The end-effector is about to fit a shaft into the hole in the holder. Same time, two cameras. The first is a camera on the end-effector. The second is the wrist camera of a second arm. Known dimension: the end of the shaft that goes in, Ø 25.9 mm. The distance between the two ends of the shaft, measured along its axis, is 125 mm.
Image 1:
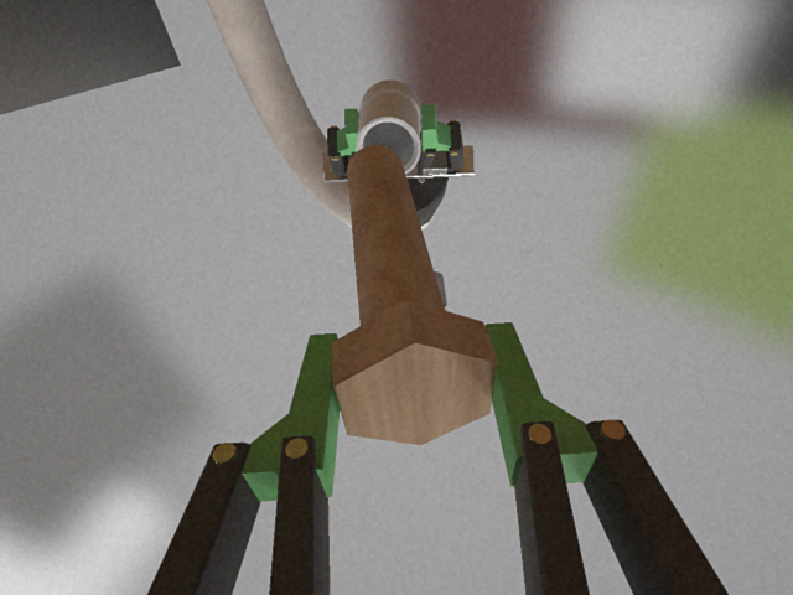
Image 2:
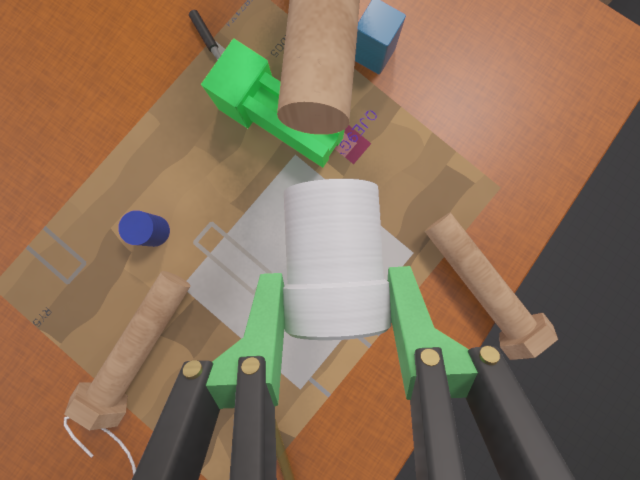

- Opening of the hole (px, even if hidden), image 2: [330, 191]
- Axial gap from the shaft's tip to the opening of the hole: 27 mm
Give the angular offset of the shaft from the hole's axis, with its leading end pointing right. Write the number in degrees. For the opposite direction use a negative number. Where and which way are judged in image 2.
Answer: -8
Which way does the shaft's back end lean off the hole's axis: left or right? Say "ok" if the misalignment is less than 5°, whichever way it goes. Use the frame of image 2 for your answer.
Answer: Right
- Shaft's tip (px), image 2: [313, 119]
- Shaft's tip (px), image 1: [375, 172]
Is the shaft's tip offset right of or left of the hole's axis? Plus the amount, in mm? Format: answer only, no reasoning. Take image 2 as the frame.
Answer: Left, 5 mm
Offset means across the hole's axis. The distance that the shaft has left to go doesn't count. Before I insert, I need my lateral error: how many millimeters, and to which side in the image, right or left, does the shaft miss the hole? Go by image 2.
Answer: 5 mm, left
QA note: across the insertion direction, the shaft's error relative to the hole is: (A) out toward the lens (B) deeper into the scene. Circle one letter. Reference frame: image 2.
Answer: B
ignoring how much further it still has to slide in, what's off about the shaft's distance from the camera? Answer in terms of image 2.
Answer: it's too far
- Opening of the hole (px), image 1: [388, 149]
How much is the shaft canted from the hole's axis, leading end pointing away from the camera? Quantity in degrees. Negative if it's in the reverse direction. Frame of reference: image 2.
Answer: -1
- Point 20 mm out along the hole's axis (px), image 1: [387, 168]
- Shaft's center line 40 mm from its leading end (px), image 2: [323, 16]
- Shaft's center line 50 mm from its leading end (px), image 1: [387, 234]
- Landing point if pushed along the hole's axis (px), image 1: [378, 145]
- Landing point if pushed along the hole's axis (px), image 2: [317, 193]
